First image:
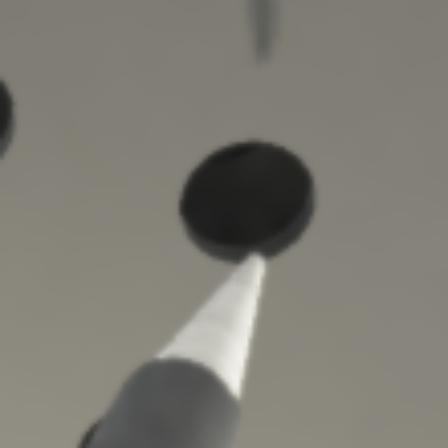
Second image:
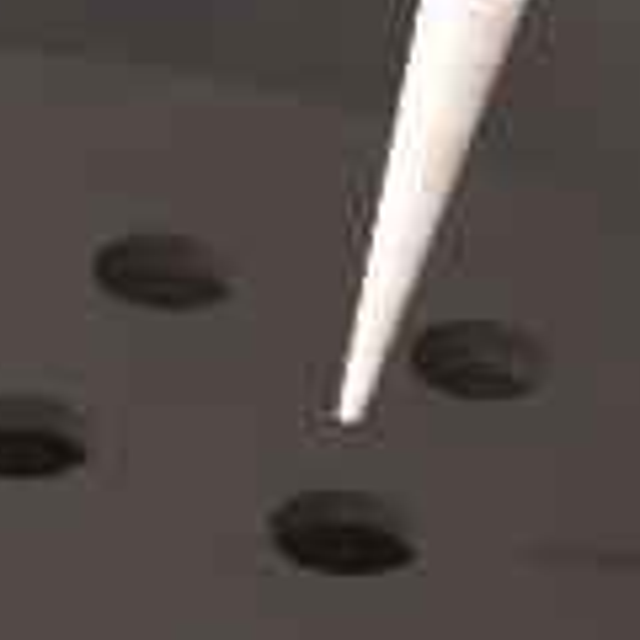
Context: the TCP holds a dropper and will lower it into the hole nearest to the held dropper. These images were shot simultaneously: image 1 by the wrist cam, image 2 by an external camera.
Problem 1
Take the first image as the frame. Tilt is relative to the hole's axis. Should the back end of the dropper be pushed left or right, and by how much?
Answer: Right, 13°

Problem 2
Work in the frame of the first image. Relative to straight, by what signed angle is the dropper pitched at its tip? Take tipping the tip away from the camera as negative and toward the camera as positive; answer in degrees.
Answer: -16°

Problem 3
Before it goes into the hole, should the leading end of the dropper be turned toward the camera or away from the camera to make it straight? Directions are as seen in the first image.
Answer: toward

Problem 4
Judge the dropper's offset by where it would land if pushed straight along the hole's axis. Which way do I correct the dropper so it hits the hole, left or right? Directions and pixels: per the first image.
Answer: right

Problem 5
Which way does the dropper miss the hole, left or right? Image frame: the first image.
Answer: left

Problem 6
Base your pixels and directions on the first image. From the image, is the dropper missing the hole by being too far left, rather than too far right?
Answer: Yes
